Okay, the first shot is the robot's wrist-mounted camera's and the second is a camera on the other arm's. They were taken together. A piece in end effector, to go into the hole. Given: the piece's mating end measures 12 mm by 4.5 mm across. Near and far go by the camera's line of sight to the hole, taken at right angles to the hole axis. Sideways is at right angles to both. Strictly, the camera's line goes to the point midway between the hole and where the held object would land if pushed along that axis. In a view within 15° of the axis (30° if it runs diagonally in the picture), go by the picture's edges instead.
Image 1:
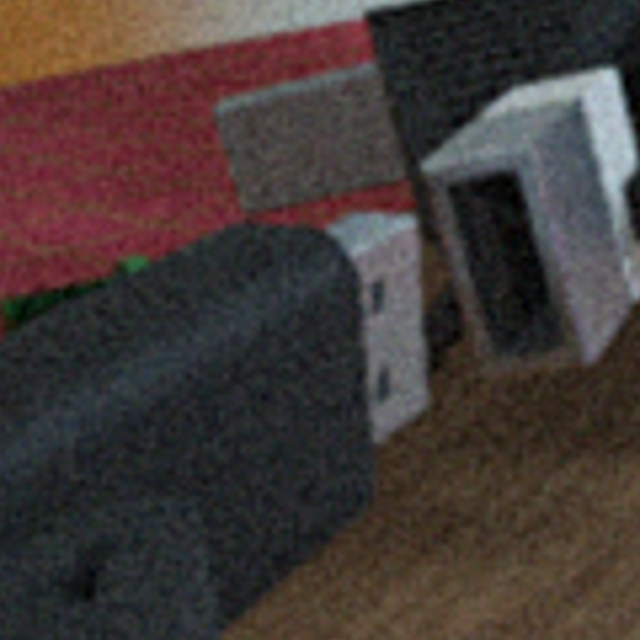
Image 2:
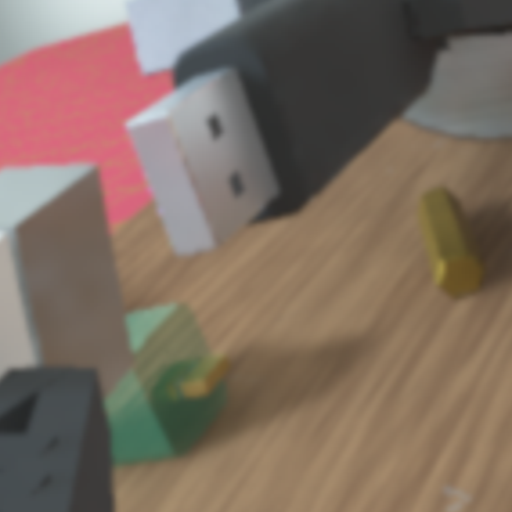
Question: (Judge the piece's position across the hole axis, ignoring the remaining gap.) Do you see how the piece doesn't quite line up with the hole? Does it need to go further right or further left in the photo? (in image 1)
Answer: It needs to go further right.

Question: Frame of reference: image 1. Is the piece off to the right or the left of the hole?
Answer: It's off to the left.

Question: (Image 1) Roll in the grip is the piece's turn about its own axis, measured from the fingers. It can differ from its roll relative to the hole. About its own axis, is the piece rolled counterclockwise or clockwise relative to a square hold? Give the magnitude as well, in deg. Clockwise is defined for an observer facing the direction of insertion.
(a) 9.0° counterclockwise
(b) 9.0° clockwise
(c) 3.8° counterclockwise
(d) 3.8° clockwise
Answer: d

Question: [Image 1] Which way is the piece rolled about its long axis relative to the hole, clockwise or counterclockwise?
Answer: clockwise

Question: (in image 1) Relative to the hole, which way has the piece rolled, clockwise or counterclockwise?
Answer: clockwise

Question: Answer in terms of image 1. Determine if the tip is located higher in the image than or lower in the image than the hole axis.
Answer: higher

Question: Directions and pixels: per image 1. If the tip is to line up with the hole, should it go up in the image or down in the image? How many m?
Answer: down, 0.0012 m

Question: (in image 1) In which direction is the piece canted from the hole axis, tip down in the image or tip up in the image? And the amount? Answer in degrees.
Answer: down, 2.3°

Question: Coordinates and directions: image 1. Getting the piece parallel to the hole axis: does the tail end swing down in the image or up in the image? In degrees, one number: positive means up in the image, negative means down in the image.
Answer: -2.3

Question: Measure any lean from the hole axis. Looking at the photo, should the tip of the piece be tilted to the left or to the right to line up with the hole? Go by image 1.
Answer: To the left.

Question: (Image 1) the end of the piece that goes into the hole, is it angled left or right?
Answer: right
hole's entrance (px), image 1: (505, 266)
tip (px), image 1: (390, 310)
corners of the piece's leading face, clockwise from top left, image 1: (352, 211), (418, 215), (428, 406), (364, 400)
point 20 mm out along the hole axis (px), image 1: (410, 374)
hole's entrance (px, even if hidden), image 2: (71, 265)
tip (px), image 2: (171, 186)
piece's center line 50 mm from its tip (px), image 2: (390, 20)
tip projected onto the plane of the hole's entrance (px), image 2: (108, 241)
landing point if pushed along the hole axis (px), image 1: (450, 250)
